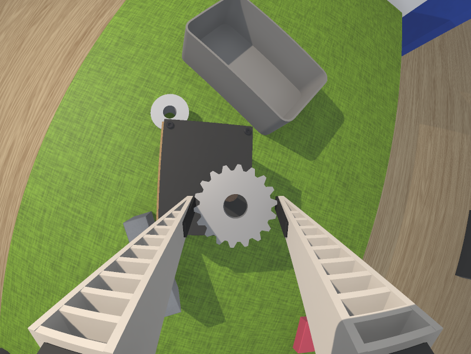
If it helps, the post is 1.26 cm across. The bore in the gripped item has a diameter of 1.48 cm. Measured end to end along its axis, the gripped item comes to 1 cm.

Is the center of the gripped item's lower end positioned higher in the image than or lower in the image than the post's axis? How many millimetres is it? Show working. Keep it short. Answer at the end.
Leading end at [235, 205], post at [229, 192]
Gap along the axis ≈ 18.1 mm
Pushed straight on, it lands at [229, 204]
Its miss has a component of 11.8 px toward the bottom of the picture
Scale that way ≈ 1.42 px/mm
Offset = 11.8 / 1.42 = 8.3 mm
Answer: 8.3 mm lower
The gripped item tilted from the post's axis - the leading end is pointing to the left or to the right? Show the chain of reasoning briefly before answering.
Leading end at [235, 205]
10 mm back along its center line: [235, 206]
If it were straight, that would be at [239, 206]
The difference has a component of 3.9 px to the left
At about 1.61 px/mm, that's 3.9 / 1.61 = 2.4 mm
Its rear end leans asin(2.4 / 10) = 14° that way, so its leading end points to the right
Answer: right
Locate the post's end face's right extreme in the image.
[238, 192]
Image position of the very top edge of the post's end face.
[229, 183]
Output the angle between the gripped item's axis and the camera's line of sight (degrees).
3
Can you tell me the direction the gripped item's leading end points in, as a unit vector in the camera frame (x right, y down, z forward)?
[0.00, 0.06, 1.00]
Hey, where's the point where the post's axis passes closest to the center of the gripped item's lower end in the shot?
[235, 192]
